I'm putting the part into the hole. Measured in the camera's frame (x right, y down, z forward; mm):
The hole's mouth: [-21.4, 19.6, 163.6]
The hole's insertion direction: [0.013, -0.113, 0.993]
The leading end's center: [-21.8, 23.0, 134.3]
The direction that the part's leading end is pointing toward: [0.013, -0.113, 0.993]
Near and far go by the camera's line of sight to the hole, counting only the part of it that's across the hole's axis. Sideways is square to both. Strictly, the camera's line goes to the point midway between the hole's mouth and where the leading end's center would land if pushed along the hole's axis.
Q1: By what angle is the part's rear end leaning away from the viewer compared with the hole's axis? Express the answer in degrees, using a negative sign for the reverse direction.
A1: 0

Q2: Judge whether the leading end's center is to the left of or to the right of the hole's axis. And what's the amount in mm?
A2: 0.0 mm

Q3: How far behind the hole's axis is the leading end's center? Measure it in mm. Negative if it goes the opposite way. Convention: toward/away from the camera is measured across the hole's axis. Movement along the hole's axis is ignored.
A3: 0.1
